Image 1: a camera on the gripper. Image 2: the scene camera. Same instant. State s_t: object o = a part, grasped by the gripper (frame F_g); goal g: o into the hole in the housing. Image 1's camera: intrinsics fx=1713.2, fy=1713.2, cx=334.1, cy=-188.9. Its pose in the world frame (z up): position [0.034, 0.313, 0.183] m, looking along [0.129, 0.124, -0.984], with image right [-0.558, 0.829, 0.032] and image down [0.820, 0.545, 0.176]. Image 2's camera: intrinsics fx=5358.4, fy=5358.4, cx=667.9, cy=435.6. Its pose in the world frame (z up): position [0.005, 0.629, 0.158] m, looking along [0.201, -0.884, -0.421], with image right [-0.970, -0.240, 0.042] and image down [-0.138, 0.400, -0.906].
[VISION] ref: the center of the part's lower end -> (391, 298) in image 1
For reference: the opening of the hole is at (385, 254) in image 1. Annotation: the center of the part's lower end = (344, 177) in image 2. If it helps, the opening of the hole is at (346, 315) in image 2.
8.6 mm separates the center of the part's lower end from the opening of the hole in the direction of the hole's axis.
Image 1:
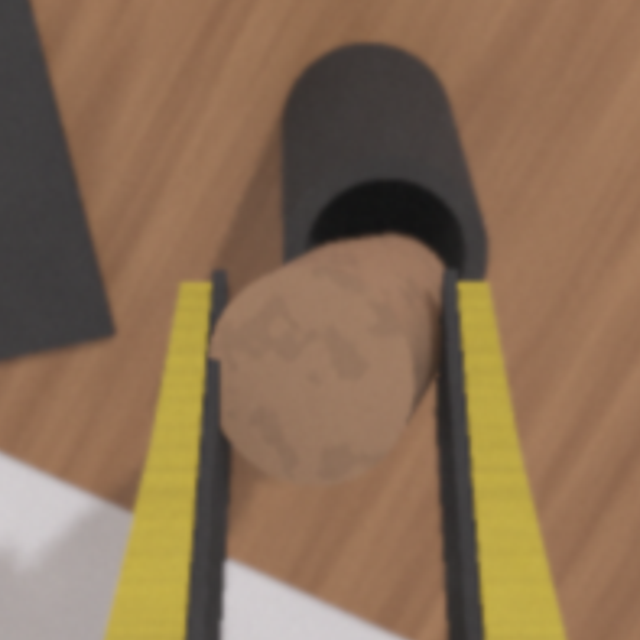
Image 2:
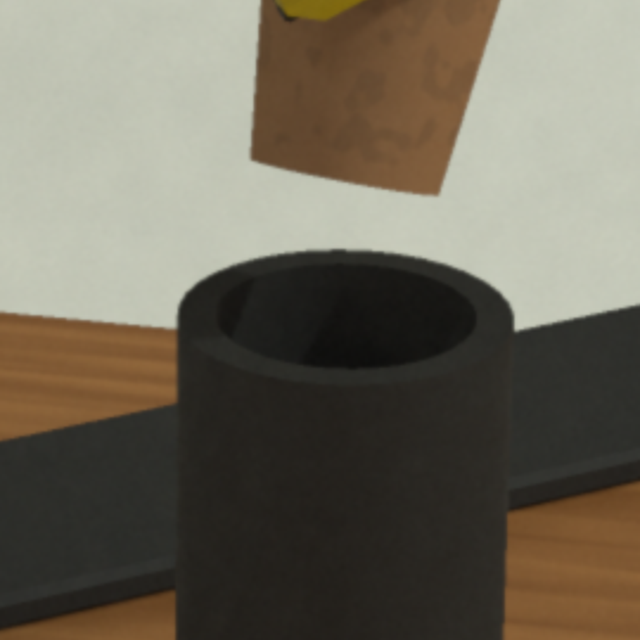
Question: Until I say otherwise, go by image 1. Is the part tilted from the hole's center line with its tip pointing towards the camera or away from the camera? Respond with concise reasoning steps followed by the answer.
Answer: Tip at (391, 298)
20 mm back along its center line: (339, 347)
If it were straight, that would be at (408, 418)
The difference has a component of 70.3 px towards the camera
At about 12.08 px/mm, that's 70.3 / 12.08 = 5.8 mm
Its rear end leans asin(5.8 / 20) = 17° that way, so its tip points away from the camera
Answer: Away
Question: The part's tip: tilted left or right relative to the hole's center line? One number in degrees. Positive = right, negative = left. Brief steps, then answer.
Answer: Tip at (391, 298)
20 mm back along its center line: (339, 347)
If it were straight, that would be at (408, 418)
The difference has a component of 58.9 px left
At about 13.07 px/mm, that's 58.9 / 13.07 = 4.5 mm
Its rear end leans asin(4.5 / 20) = 13° that way, so its tip points right
Answer: 13
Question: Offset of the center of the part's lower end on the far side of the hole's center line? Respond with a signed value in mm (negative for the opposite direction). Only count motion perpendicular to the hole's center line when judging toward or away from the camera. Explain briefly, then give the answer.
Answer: Image 1: tip at (391, 298), hole at (385, 254)
Image 2: tip at (344, 177), hole at (346, 315)
Let g be the gap along the axis, d the offset away from image 1's camera, and s the offset to the right in image 1
s ≈ 0.0 mm
In image 1 it looks 3.8 mm out along the axis: 0.42 g + 0.91 d = 3.8
In image 2 it looks 7.8 mm out along the axis: 0.92 g - 0.17 d - 0.36 s = 7.8
Solving: g = 8.5 mm, d = 0.2 mm
Answer: 0.2
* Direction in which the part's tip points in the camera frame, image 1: [0.23, 0.09, 0.97]
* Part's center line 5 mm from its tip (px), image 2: (360, 90)
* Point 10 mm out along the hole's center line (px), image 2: (348, 153)
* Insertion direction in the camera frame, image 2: [-0.04, 0.91, 0.42]
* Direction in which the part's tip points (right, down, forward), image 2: [-0.19, 0.98, 0.09]
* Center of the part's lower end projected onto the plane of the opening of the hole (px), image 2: (342, 315)
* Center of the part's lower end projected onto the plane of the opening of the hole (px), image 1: (385, 256)
